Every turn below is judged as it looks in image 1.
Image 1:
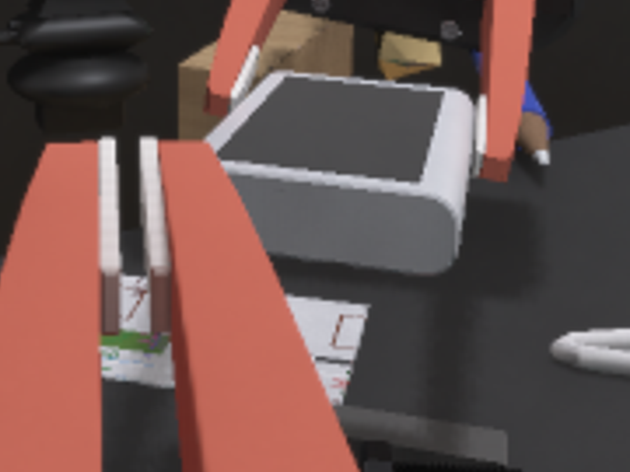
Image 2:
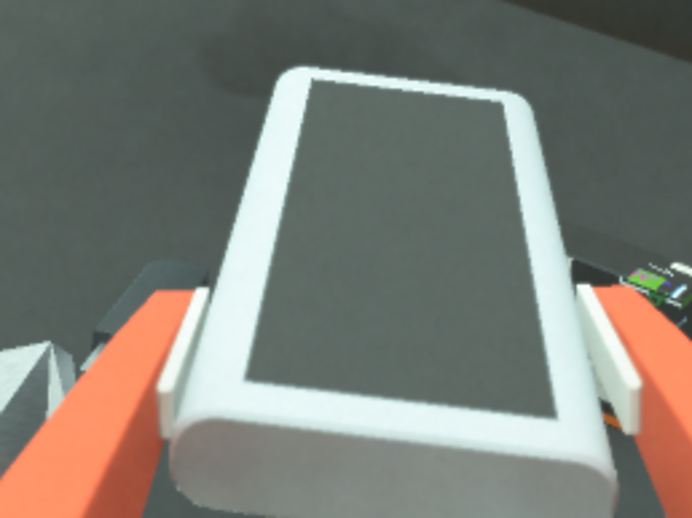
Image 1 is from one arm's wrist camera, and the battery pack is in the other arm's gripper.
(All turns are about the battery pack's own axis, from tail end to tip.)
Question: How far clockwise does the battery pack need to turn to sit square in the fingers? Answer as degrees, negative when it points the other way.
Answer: 7
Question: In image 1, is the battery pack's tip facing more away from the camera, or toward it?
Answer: Toward
